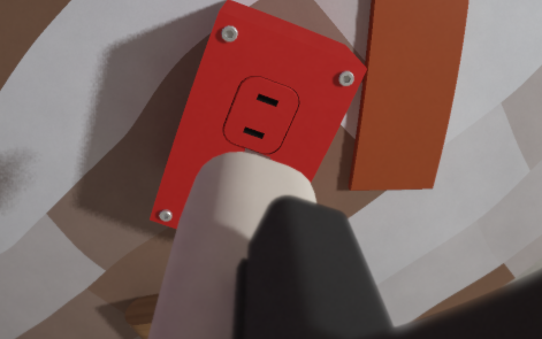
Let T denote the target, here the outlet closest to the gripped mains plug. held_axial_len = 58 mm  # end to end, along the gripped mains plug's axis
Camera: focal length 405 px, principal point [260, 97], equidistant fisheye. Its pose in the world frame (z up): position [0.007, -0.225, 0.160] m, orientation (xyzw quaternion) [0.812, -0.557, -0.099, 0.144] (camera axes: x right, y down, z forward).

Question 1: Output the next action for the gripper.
Shift the gripped mains plug 3 mm right and 2 mm away from the camera. Then push it straight in.

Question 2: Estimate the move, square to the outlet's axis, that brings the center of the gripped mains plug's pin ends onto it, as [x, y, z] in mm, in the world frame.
[-1.0, -4.0, 0.0]

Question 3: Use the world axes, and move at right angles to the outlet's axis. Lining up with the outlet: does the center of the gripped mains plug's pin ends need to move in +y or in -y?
-y

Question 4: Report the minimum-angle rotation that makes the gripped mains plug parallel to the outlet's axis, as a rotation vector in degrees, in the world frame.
[0, 0, 0]

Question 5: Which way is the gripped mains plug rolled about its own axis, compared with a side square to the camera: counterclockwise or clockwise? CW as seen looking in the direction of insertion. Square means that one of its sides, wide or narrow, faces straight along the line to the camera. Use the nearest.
Clockwise

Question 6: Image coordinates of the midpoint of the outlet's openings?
[260, 116]

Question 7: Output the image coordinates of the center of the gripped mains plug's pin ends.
[246, 176]

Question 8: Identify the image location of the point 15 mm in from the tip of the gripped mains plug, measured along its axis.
[244, 214]

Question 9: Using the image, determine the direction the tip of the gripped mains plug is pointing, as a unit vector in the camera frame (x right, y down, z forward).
[0.00, -0.34, 0.94]

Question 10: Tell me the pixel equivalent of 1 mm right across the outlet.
3.0

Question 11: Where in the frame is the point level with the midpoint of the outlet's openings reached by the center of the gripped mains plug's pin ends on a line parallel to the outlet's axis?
[250, 110]

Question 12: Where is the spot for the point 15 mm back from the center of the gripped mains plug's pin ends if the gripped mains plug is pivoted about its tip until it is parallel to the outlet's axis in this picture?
[244, 214]
